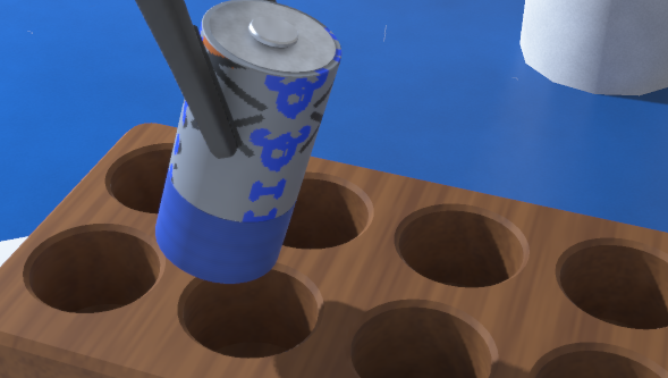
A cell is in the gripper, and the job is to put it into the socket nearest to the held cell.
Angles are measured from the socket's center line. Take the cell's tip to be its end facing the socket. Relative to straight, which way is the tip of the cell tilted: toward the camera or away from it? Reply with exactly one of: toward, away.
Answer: away
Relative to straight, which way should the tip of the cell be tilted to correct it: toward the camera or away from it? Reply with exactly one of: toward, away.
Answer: toward
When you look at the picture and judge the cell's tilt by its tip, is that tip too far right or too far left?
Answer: The tip is too far left.
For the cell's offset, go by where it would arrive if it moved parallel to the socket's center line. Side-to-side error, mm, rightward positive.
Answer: -7 mm
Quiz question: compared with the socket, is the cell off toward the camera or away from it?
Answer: Away from it
